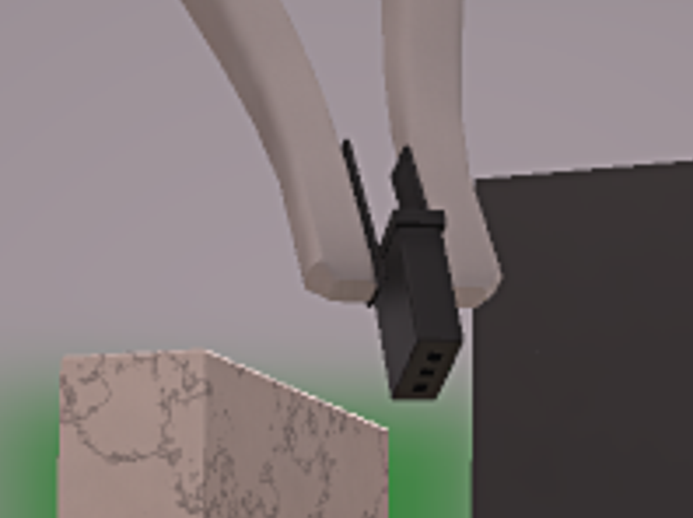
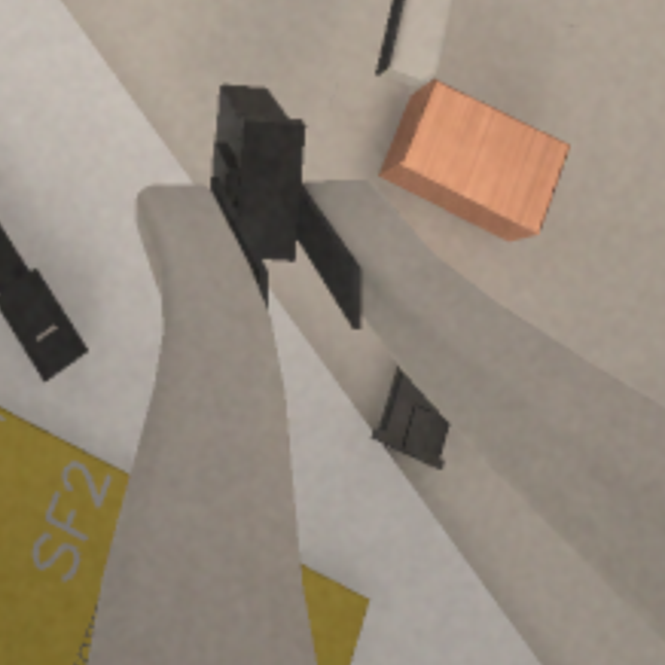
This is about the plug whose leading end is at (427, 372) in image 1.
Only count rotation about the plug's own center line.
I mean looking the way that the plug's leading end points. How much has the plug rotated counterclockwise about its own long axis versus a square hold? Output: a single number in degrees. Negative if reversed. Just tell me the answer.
-5.6
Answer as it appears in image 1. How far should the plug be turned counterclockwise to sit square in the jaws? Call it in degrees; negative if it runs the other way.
-5.6
